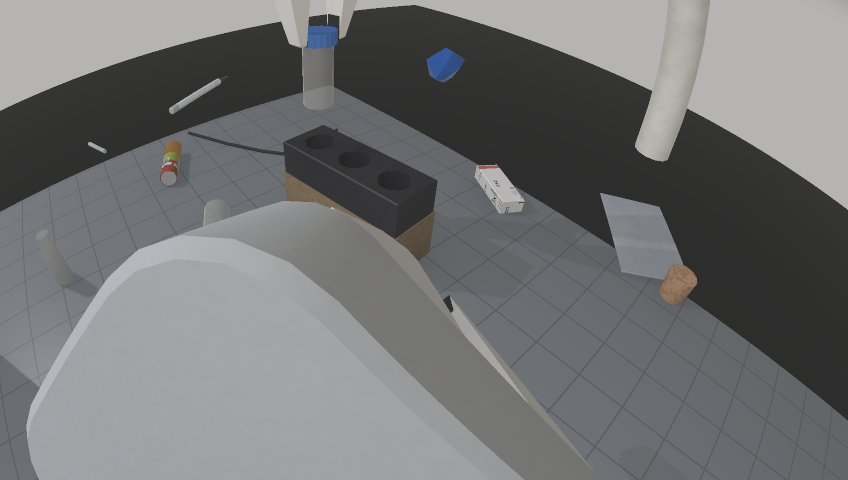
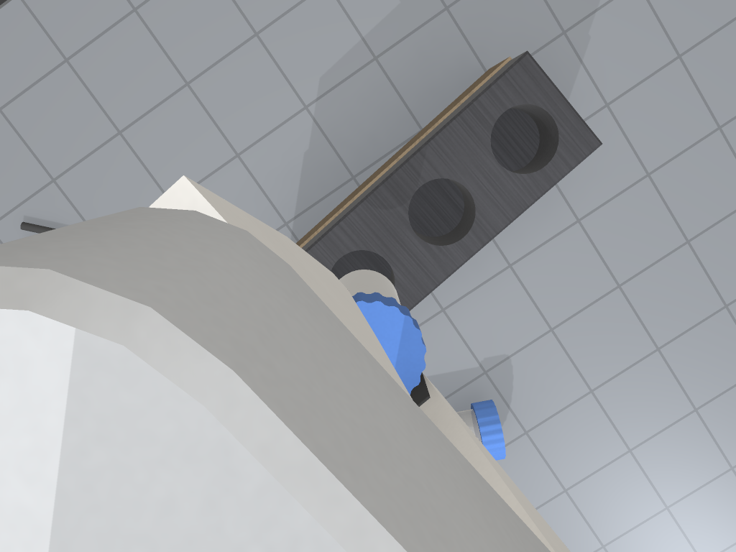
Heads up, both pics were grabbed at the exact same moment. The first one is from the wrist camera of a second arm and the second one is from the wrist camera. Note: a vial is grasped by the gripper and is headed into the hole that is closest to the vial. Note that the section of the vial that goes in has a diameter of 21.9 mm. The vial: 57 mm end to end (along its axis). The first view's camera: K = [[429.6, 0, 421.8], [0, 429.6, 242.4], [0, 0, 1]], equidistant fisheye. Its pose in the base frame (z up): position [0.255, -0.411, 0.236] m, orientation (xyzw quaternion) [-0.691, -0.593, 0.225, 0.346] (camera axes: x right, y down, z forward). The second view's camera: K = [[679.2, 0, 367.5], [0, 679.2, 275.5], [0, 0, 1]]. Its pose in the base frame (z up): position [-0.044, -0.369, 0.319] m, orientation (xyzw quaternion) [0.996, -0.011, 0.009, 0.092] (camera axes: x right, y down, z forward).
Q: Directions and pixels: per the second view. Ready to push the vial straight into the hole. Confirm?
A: Yes. It's lined up and straight, so push it straight in.
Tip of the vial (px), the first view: (318, 104)
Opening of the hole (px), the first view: (319, 141)
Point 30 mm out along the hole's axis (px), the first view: (319, 106)
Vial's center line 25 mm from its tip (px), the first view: (318, 73)
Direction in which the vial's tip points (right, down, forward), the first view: [-0.10, 0.74, 0.66]
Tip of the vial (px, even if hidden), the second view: (364, 302)
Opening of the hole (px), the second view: (361, 282)
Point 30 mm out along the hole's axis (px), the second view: (363, 301)
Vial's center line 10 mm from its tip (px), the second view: (364, 310)
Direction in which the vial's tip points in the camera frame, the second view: [-0.02, -0.19, 0.98]
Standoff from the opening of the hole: 31.3 mm
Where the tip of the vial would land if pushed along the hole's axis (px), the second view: (362, 283)
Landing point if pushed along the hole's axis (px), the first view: (319, 141)
